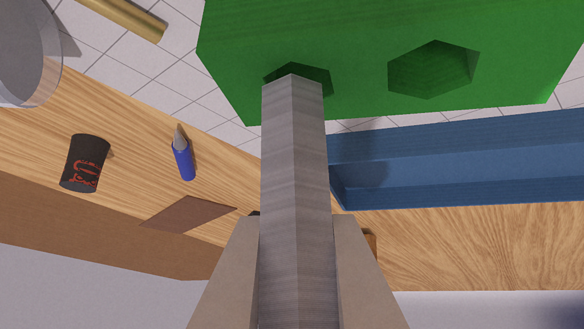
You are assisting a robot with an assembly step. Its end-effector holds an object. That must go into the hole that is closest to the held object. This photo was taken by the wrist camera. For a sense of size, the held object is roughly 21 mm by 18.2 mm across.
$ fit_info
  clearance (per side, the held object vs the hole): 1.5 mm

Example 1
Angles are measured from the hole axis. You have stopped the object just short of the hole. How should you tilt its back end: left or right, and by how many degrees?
Left, 4°

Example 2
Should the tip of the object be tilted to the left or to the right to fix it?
The tip should be tilted to the right.

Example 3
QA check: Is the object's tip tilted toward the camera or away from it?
The tip is tilted 4° away from the camera.

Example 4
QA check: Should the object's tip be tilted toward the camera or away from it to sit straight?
The tip should be tilted 4° toward the camera.

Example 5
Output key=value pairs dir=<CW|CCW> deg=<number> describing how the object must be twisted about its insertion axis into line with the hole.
dir=CCW deg=12

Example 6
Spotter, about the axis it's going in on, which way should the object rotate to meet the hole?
Counterclockwise

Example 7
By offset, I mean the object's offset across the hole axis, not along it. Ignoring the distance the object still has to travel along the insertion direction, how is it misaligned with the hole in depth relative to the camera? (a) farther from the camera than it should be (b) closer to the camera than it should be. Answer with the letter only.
b
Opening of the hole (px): [299, 86]
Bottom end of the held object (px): [292, 95]
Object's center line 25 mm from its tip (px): [294, 165]
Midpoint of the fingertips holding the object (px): [297, 225]
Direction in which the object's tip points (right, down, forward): [-0.02, -0.88, 0.47]
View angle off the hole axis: 54°
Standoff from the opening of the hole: 5.6 mm
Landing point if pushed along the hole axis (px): [293, 81]
